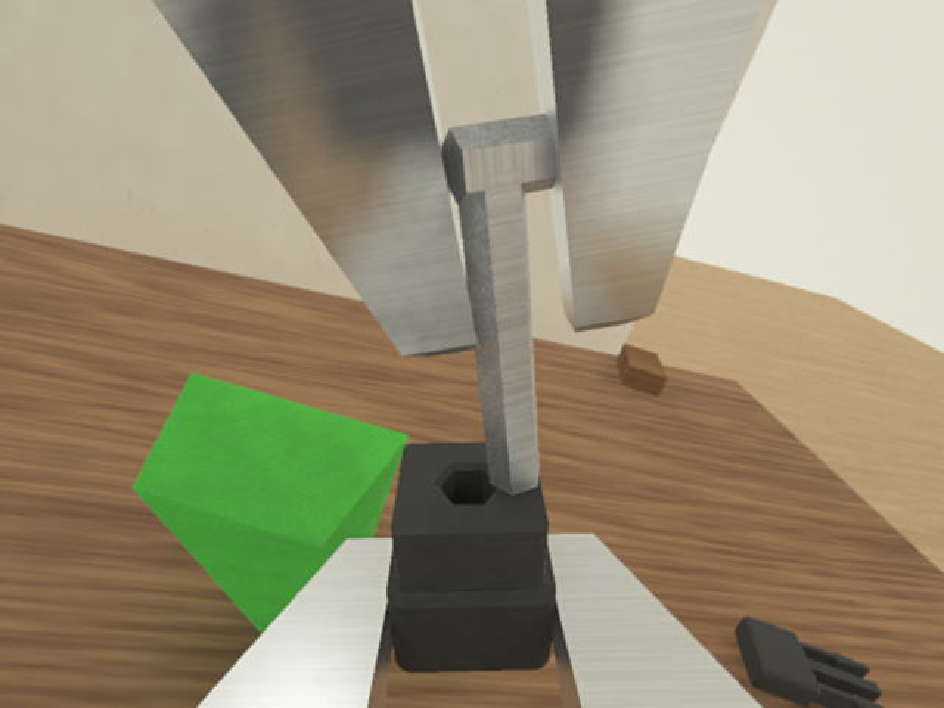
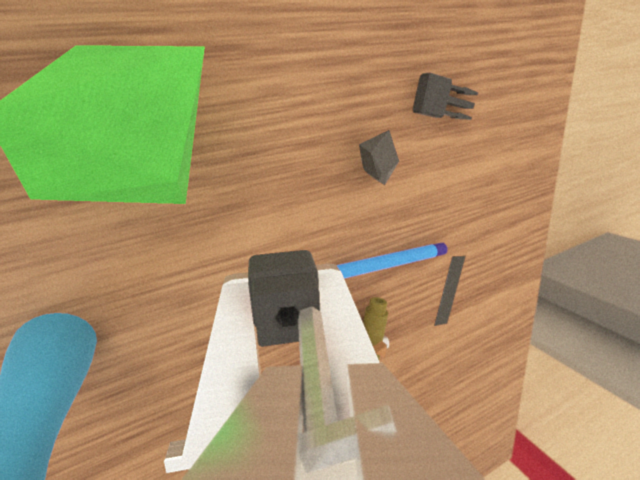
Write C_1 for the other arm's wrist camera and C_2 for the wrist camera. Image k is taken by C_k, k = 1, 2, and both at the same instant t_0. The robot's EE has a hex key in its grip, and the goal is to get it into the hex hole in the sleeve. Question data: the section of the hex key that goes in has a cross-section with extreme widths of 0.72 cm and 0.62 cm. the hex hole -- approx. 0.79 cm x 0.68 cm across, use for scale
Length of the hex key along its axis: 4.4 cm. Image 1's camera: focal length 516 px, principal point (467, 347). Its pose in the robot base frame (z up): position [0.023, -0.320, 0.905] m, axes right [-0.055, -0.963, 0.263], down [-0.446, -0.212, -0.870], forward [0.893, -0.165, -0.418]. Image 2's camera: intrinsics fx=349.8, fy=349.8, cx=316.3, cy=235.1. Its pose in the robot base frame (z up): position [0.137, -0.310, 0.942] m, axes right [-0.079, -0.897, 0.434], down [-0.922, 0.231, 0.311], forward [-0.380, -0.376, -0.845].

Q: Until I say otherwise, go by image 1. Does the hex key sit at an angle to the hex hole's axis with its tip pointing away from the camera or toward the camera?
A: Away
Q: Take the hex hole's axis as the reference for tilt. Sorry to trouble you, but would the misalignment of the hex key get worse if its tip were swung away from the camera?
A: Yes
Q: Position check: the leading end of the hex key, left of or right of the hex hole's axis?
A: Right
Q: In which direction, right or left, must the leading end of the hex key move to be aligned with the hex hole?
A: Left
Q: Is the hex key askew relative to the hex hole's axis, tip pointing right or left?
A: Right
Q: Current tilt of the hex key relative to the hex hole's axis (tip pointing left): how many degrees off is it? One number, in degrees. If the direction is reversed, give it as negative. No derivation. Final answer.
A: -5
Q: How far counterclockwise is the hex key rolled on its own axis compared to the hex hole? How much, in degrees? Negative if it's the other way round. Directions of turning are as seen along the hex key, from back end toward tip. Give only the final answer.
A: +18
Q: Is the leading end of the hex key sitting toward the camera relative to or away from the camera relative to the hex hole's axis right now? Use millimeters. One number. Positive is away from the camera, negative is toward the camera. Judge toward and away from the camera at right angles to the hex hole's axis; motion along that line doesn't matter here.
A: +0.6
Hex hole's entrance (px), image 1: (468, 482)
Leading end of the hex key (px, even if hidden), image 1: (515, 478)
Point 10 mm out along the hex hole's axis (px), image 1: (467, 420)
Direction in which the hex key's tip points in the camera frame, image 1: [0.11, 0.87, 0.47]
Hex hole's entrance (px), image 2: (288, 318)
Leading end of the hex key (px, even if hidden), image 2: (309, 315)
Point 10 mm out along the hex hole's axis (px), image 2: (291, 340)
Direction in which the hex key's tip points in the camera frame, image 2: [-0.08, -0.40, 0.91]
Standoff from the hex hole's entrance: 0.4 mm
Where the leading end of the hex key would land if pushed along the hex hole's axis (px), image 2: (309, 314)
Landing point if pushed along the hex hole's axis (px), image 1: (515, 480)
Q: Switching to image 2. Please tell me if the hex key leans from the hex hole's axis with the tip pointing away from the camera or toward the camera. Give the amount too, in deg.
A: Toward, 1°
